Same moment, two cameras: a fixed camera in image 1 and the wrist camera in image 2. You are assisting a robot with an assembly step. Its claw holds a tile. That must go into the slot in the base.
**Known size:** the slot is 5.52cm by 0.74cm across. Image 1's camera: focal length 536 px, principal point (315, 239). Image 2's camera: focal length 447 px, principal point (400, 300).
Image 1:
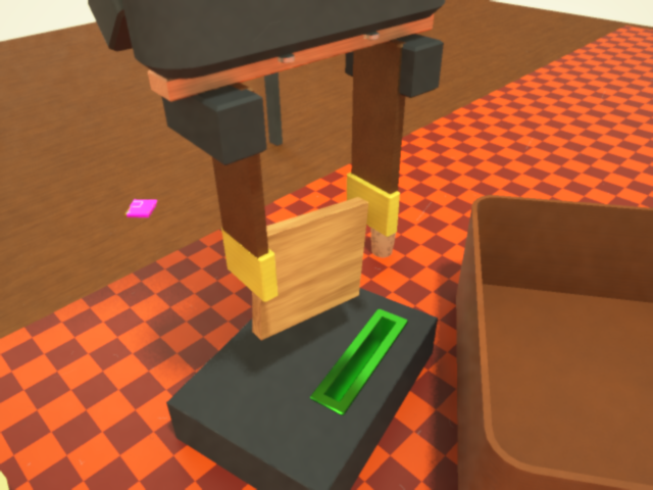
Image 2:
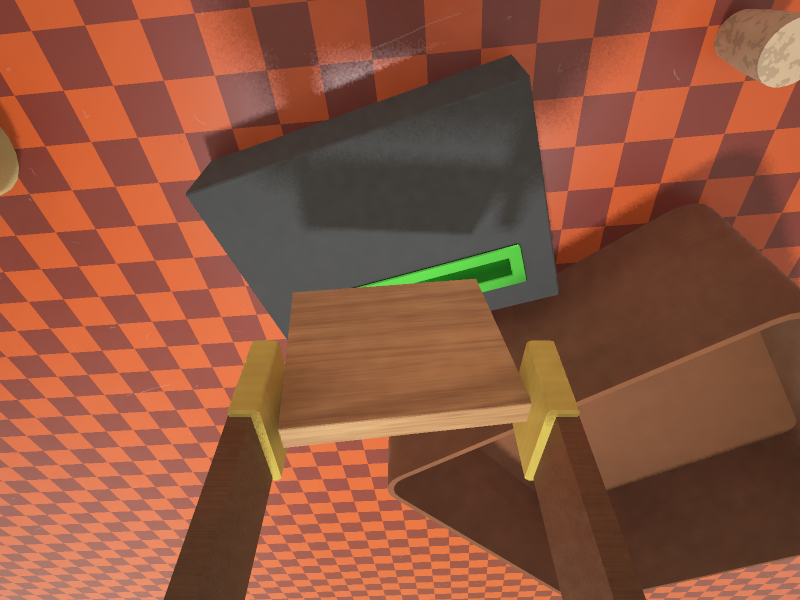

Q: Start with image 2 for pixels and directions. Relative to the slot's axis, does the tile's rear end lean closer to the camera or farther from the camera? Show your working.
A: If it were straight, the tile would be seen about 39° from end-on
It's seen about 37° from end-on
Its rear end leans 39 - 37 = 2° closer to the camera, so its leading end points farther from the camera
So: Closer
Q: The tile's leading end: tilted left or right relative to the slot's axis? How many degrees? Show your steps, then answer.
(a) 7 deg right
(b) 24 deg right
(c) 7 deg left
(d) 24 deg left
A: Leading end at (386, 293)
30 mm back along its center line: (398, 366)
If it were straight, that would be at (383, 370)
The difference has a component of 15.3 px right
At about 4.04 px/mm, that's 15.3 / 4.04 = 3.8 mm
Its rear end leans asin(3.8 / 30) = 7° that way, so its leading end points left
So: c
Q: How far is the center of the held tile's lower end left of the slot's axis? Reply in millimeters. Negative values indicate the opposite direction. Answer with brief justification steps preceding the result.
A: Leading end at (386, 293), slot at (435, 286)
Gap along the axis ≈ 25.1 mm
Pushed straight in, it lands at (388, 247)
Its miss has a component of 46.2 px left
Scale that way ≈ 2.82 px/mm
Offset = 46.2 / 2.82 = 16.4 mm
So: 16.4
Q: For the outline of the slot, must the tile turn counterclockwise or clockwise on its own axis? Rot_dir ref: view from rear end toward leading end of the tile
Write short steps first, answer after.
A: Across its leading end, its midline runs from (294, 300) to (474, 286)
Matched to the slot, that would run from (303, 322) to (472, 263)
So it's rolled about 18° clockwise
So: Counterclockwise
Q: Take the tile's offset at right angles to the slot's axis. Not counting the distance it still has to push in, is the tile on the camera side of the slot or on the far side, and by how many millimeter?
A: On the camera side, 17.9 mm.
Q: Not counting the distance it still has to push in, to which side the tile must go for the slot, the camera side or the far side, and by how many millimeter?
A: To the far side, 17.9 mm.
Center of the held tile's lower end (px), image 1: (308, 312)
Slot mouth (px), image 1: (362, 355)
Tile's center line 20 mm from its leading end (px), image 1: (310, 274)
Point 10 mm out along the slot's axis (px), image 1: (363, 340)
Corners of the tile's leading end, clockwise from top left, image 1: (252, 332), (349, 289), (358, 295), (261, 340)
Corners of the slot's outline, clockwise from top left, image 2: (362, 297), (509, 258), (512, 275), (369, 311)
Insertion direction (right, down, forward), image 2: [0.00, -0.64, 0.77]
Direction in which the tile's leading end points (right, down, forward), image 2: [-0.12, -0.60, 0.79]
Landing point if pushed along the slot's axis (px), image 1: (310, 352)
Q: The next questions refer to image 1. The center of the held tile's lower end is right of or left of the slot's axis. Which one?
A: Left
